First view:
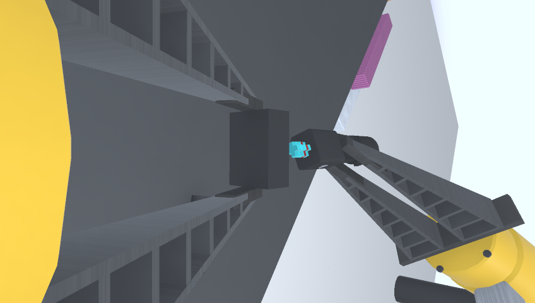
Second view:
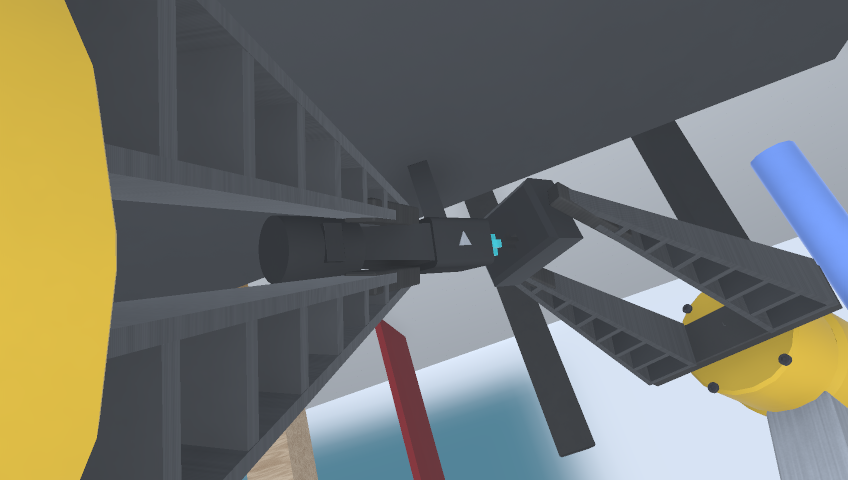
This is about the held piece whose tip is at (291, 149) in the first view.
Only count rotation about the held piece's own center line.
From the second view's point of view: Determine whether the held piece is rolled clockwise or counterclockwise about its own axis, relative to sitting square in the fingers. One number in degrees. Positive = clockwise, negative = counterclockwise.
-10
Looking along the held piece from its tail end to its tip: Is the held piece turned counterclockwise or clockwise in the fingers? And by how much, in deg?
counterclockwise, 10°
